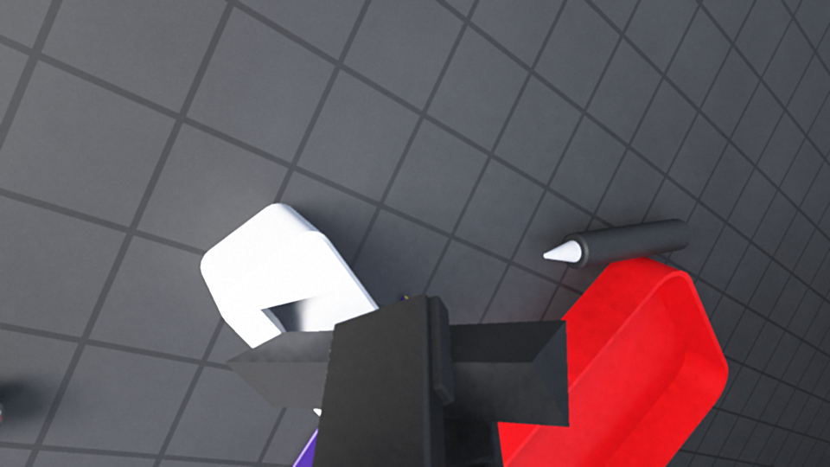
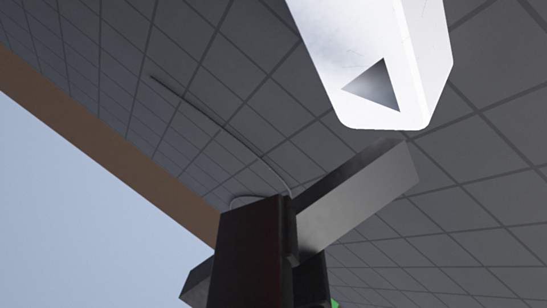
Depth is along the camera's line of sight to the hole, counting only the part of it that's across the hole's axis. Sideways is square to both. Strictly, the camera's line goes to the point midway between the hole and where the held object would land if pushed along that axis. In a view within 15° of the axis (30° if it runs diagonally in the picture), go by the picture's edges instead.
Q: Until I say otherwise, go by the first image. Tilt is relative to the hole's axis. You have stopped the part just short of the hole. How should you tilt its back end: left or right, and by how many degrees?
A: Left, 34°
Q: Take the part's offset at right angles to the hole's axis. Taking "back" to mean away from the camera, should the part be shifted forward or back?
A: back
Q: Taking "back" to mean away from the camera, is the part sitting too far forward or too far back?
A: too far forward
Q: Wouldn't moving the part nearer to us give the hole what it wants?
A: No
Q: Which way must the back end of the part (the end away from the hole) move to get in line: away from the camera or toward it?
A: Away from the camera
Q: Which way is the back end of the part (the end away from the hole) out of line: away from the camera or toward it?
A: Toward it
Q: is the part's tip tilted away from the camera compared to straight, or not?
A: yes
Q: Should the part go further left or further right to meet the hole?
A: right
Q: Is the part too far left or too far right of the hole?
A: left
